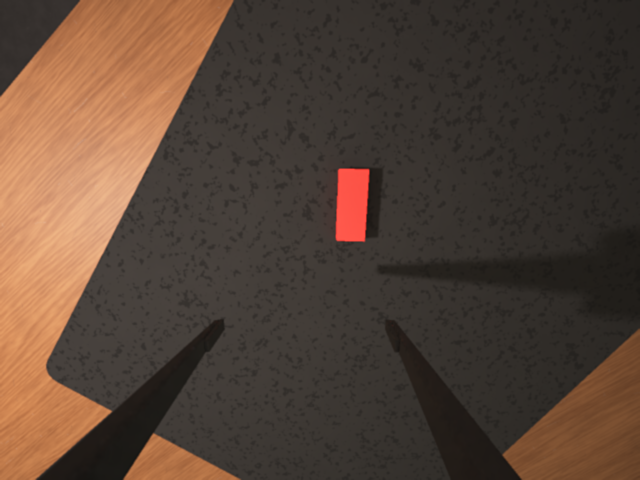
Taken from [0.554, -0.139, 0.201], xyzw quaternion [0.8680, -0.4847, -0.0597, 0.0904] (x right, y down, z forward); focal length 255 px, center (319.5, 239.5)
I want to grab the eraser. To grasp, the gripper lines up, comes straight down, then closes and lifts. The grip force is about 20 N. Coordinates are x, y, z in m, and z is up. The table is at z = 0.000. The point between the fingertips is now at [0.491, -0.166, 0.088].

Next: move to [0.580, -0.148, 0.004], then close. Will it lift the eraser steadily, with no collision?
No

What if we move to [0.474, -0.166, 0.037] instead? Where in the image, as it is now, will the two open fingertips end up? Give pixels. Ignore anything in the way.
[241, 303] and [354, 303]

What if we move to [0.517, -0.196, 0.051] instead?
[307, 284] and [434, 283]

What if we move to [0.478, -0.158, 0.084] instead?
[200, 332] and [354, 333]

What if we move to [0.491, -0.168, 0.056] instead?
[247, 298] and [376, 298]

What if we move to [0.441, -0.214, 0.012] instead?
[282, 349] and [377, 349]

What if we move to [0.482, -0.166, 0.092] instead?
[213, 342] and [375, 343]

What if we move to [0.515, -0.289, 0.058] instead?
[430, 362] and [556, 363]

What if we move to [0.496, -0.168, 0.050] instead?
[254, 288] and [378, 287]
